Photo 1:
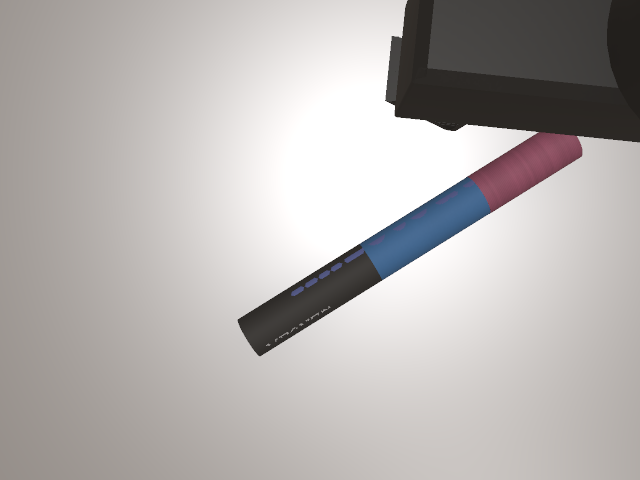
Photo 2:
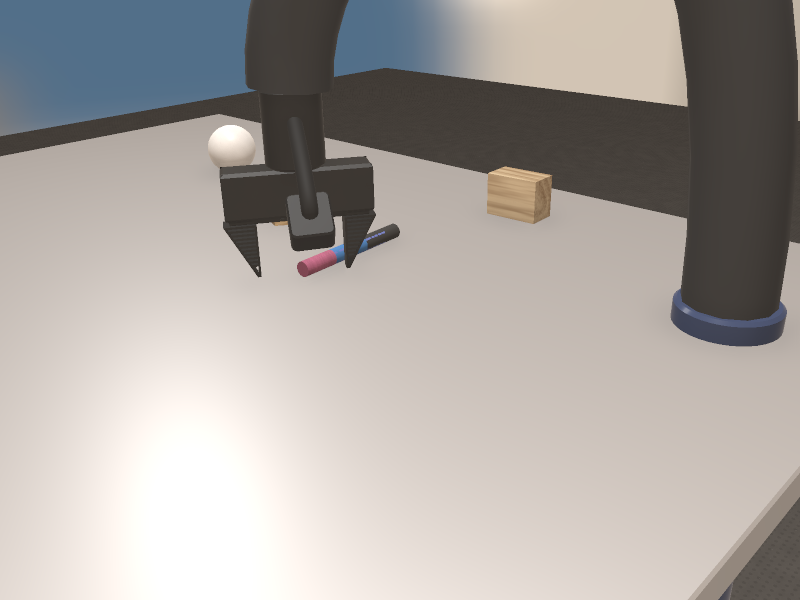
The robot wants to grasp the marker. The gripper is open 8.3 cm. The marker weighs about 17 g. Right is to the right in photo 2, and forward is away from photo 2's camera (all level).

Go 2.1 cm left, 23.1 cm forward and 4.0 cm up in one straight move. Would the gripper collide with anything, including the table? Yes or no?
Yes
